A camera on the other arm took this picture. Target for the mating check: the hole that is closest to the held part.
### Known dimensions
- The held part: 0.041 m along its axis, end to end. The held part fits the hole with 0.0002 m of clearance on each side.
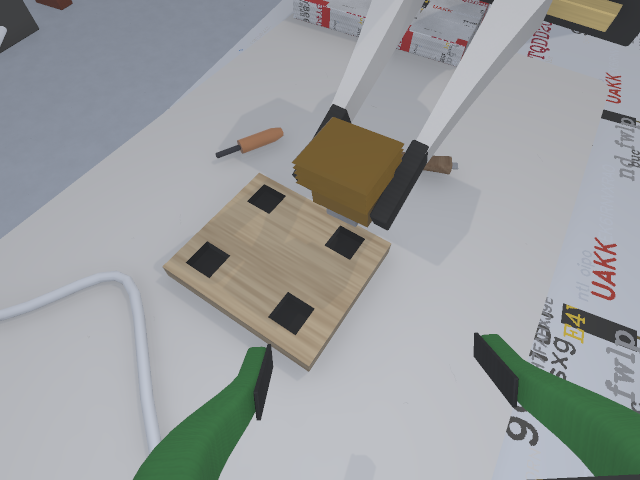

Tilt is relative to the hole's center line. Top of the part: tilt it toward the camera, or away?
Away

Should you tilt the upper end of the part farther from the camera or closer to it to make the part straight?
farther

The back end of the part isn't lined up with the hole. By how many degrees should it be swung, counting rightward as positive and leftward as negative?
+6°

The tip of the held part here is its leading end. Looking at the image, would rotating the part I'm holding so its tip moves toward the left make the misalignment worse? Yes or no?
No
